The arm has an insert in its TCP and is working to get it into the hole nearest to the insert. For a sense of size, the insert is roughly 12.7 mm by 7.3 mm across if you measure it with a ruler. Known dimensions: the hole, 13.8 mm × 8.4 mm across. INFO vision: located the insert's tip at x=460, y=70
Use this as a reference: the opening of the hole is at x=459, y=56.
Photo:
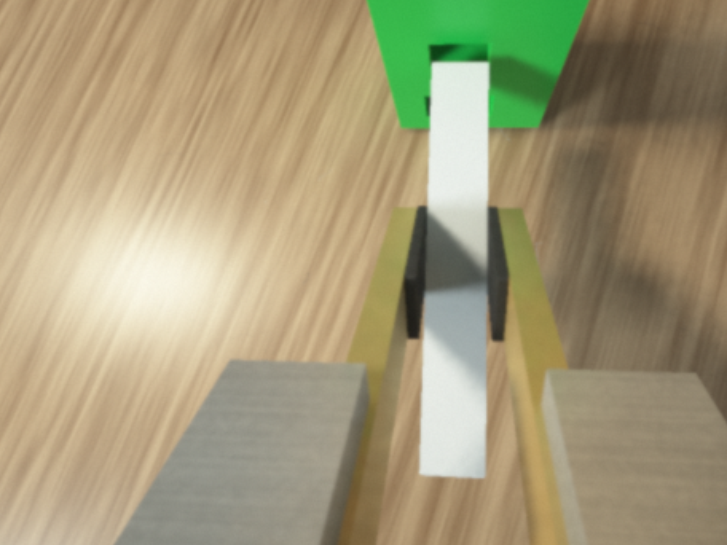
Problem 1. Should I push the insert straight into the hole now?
Yes. It's lined up and straight, so guide it straight in.

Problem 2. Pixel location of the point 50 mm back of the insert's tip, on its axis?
x=456, y=282

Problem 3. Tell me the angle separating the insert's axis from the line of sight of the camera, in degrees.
58°

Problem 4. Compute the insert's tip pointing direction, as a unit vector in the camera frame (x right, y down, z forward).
[0.03, -0.99, 0.17]

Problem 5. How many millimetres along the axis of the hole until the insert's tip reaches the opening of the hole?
3.7 mm

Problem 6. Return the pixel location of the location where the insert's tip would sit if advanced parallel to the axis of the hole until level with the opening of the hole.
x=460, y=56

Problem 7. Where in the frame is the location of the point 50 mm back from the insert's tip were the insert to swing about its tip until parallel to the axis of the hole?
x=457, y=282
